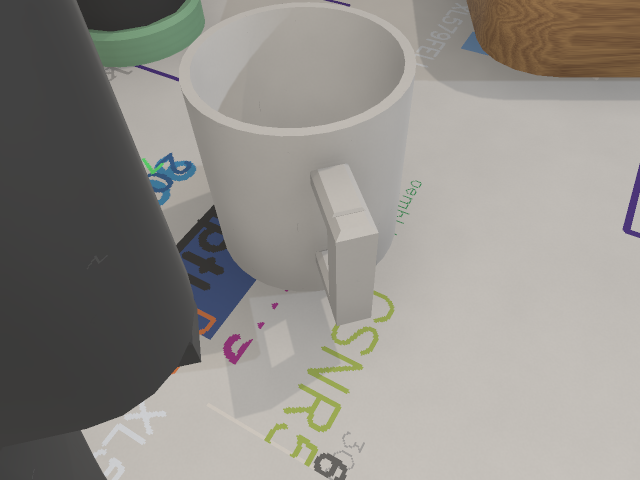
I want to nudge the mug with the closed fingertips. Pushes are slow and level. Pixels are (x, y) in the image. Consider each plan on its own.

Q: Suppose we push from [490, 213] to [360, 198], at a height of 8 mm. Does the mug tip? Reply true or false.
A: false

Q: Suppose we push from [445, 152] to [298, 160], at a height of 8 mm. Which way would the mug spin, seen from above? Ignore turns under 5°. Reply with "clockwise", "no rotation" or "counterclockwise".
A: counterclockwise
